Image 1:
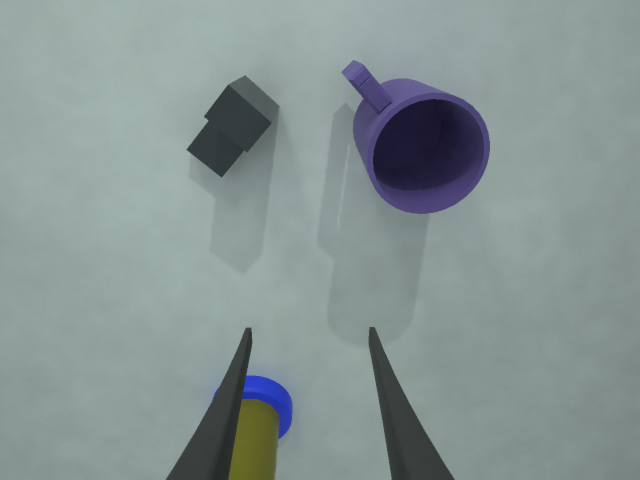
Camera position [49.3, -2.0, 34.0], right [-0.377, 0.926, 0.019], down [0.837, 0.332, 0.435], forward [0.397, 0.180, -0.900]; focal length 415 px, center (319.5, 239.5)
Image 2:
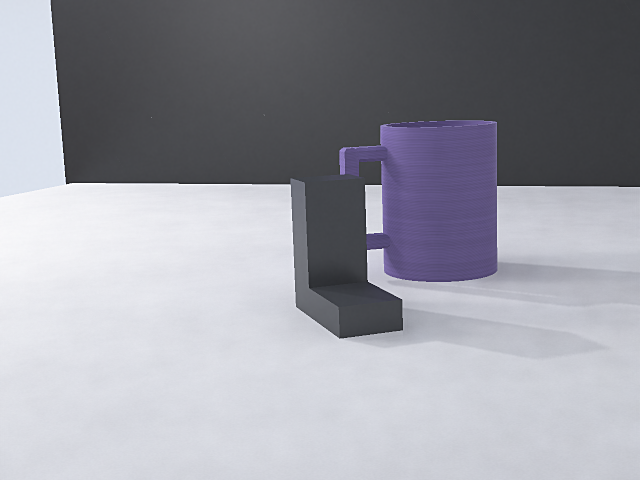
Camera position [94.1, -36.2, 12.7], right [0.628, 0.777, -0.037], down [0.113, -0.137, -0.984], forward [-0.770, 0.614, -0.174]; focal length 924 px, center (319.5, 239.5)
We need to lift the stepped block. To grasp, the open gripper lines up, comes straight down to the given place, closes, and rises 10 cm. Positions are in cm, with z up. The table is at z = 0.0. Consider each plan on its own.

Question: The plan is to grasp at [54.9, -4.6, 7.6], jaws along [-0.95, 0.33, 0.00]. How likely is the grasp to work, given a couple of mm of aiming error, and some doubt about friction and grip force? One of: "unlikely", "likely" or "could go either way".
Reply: unlikely

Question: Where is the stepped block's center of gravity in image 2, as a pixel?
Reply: [336, 261]

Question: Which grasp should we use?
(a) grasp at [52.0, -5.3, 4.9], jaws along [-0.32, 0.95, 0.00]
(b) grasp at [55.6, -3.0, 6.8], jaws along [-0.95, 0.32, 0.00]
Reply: (b)

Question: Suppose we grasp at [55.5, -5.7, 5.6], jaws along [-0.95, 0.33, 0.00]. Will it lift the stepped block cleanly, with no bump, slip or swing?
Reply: Yes

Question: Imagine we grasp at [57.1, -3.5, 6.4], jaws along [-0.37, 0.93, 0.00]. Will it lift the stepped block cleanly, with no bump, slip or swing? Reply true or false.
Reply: false

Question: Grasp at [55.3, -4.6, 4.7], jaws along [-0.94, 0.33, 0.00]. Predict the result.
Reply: It's held firmly, and lifts cleanly.

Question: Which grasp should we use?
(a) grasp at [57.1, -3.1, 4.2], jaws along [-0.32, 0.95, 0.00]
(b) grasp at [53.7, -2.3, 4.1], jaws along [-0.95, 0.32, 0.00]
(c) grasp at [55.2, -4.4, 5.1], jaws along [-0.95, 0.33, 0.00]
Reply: (c)

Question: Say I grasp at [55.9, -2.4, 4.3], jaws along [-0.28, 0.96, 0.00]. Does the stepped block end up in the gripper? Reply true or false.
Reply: false
